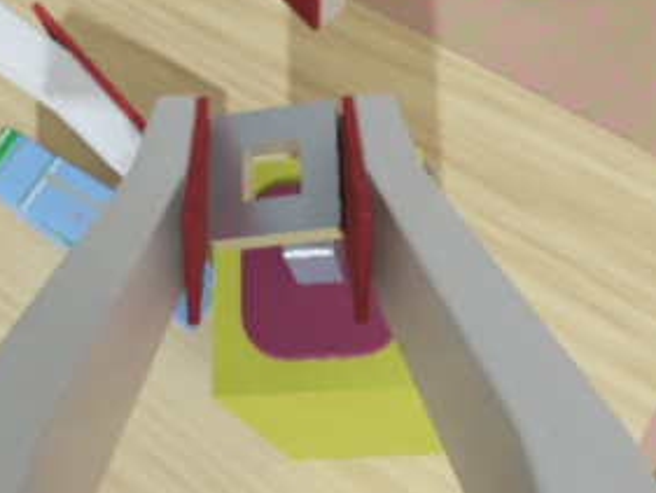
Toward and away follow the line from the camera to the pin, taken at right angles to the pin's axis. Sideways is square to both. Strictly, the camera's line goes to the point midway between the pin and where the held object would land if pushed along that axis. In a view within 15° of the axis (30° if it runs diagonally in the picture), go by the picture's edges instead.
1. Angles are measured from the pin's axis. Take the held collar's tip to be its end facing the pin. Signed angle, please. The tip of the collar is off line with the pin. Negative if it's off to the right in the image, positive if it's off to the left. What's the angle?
-6°
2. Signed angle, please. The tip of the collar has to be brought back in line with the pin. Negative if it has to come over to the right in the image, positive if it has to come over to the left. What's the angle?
6°
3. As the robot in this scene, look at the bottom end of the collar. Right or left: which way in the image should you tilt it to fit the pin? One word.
left
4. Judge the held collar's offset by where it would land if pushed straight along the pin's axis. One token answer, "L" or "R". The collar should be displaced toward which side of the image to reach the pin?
R
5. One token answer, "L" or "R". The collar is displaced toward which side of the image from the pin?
L
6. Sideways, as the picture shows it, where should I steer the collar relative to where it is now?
Further right
